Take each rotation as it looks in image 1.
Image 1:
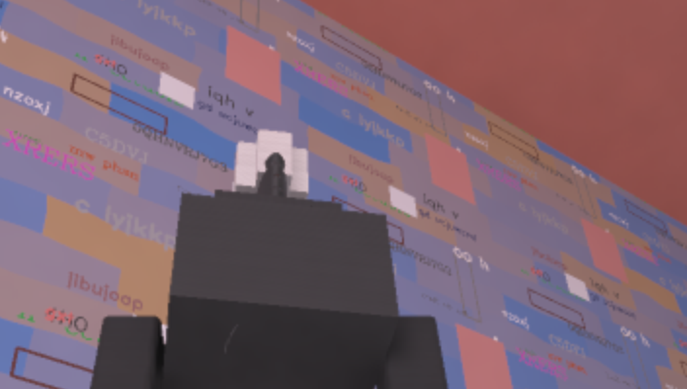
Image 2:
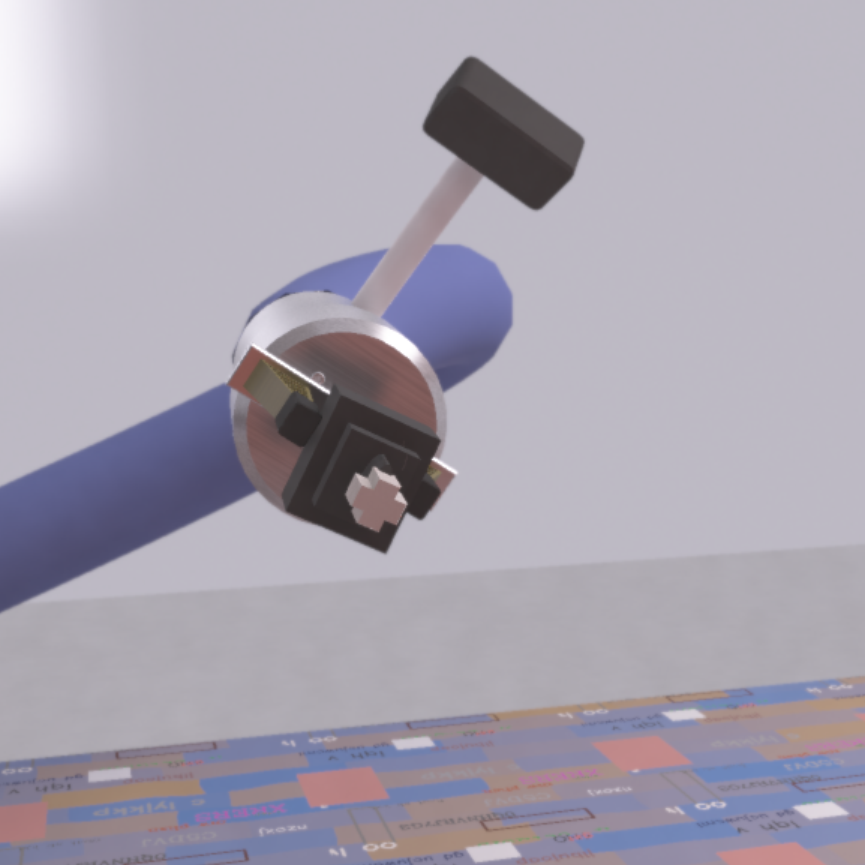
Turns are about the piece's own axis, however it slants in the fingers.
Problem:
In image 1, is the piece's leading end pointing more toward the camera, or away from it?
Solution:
Away

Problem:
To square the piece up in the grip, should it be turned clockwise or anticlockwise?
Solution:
Anticlockwise

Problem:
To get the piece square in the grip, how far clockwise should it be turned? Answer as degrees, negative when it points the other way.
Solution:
-8
